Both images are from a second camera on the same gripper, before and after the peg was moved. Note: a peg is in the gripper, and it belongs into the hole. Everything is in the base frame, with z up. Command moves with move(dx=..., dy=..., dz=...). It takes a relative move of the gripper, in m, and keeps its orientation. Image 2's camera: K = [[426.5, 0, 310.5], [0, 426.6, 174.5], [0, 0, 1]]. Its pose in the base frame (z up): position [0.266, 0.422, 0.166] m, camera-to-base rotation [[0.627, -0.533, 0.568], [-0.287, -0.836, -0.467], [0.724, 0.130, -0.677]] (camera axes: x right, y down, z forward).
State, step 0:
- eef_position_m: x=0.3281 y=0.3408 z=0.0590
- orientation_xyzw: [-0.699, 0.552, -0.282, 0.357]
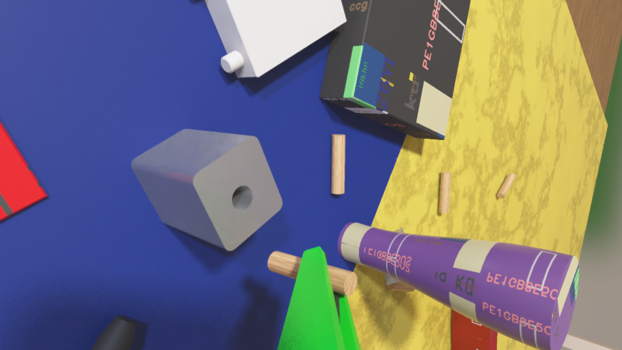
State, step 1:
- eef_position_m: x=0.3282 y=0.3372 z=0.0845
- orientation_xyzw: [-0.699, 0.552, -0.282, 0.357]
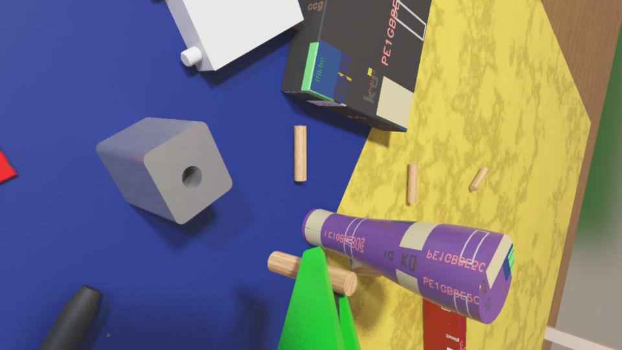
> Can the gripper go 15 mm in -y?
move(dx=0.0000, dy=-0.0150, dz=0.0000)
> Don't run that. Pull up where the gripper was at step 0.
x=0.3281 y=0.3408 z=0.0590
